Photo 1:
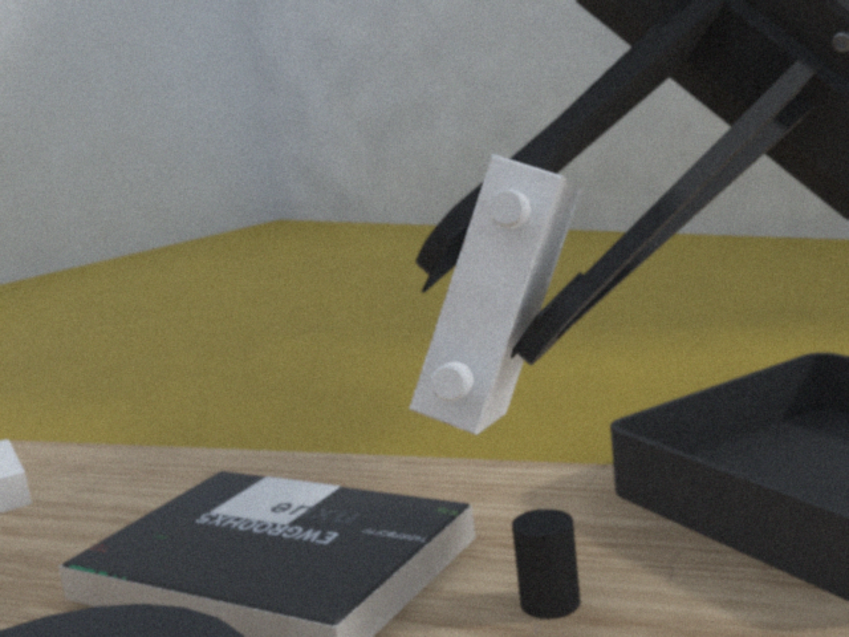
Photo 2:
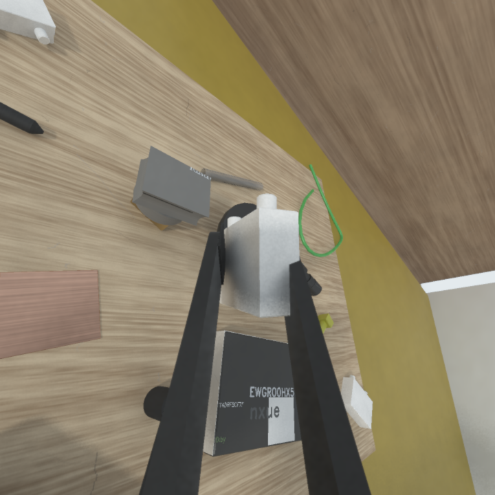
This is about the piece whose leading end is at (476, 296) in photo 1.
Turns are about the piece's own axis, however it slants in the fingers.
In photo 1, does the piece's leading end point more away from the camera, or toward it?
toward

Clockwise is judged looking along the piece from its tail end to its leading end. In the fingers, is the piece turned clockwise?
yes

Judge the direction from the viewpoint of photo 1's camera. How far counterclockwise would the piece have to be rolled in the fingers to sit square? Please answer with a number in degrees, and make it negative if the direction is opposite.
-22

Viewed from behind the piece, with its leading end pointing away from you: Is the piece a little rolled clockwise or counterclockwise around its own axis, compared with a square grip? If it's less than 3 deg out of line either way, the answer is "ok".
clockwise
